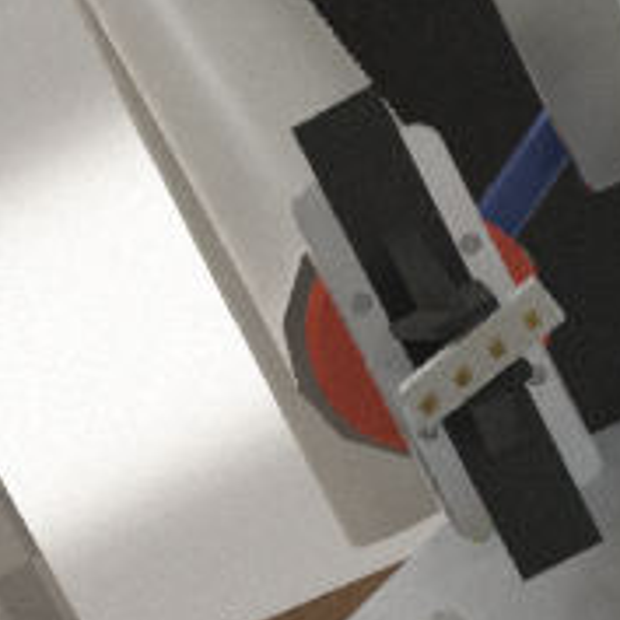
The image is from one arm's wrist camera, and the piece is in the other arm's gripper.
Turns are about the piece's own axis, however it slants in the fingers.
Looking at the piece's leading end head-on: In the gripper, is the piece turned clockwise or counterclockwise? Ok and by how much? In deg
12° counterclockwise
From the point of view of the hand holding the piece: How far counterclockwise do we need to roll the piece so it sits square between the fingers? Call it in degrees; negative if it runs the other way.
12
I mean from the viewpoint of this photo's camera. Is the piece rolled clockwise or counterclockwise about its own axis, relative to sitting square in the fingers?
Counterclockwise
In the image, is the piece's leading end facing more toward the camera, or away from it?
Toward
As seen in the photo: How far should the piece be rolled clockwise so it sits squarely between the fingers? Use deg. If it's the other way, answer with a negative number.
12
